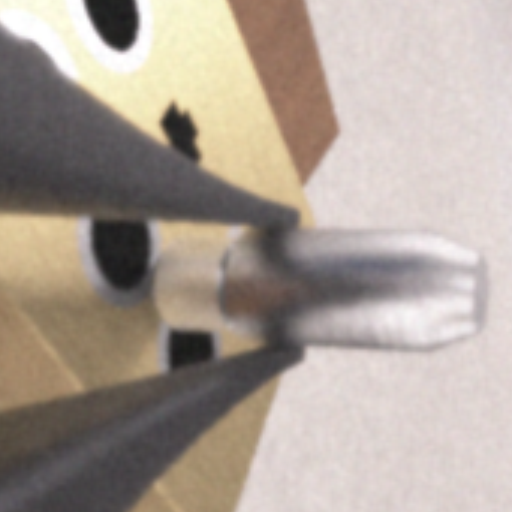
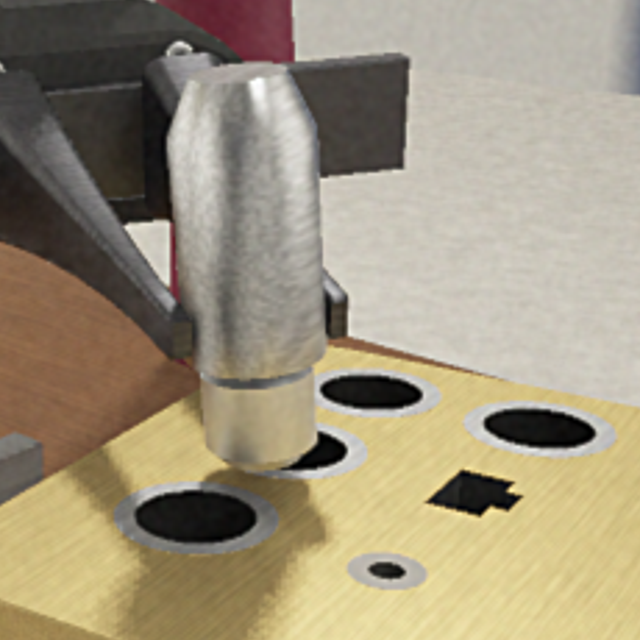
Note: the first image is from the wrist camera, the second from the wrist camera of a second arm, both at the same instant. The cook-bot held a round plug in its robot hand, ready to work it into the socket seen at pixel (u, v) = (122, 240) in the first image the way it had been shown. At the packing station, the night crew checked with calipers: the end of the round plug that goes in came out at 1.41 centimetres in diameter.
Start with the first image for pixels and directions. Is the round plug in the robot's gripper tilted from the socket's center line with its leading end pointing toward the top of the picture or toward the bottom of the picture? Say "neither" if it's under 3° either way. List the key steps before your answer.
Leading end at (169, 282)
30 mm back along its center line: (355, 288)
If it were straight, that would be at (355, 269)
The difference has a component of 18.9 px toward the bottom of the picture
At about 6.88 px/mm, that's 18.9 / 6.88 = 2.7 mm
Its back end leans asin(2.7 / 30) = 5° that way, so its leading end points toward the top of the picture
Answer: up
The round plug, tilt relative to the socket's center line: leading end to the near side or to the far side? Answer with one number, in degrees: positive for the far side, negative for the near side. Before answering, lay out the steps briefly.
If it were straight, the round plug would be seen about 59° from end-on
It's seen about 58° from end-on
Its back end leans 59 - 58 = 1° to the near side, so its leading end points to the far side
Answer: 1
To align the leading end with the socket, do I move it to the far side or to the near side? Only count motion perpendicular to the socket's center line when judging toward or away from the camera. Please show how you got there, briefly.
The first image: leading end at (169, 282), socket at (122, 240)
The second image: leading end at (261, 454), socket at (291, 448)
Let g be the gap along the axis, d the offset away from the first image's camera, and s the offset downward in the first image
s ≈ 6.8 mm
In the first image it looks 6.0 mm out along the axis: 0.83 g + 0.56 d - 0.02 s = 6.0
In the second image it looks -0.9 mm out along the axis: 0.92 g - 0.37 d - 0.15 s = -0.9
Solving: g = 2.8 mm, d = 6.7 mm
Answer: near side
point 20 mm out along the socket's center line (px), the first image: (248, 229)
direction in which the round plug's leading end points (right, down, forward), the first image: [-0.98, -0.03, 0.21]
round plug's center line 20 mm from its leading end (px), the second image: (252, 306)
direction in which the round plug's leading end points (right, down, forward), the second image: [0.11, 0.92, 0.38]
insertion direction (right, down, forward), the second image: [0.02, 0.93, 0.36]
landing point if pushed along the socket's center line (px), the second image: (260, 474)
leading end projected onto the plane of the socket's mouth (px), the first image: (152, 283)
